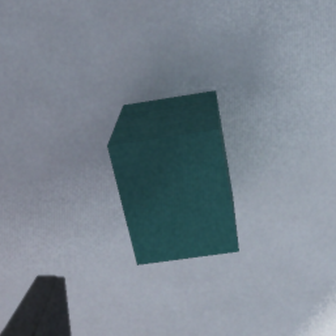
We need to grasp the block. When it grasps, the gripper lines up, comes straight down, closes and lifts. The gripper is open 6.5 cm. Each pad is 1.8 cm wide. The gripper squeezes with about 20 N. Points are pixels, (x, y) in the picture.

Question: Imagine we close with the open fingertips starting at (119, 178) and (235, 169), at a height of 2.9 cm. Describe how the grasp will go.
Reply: It's held firmly, and lifts cleanly.
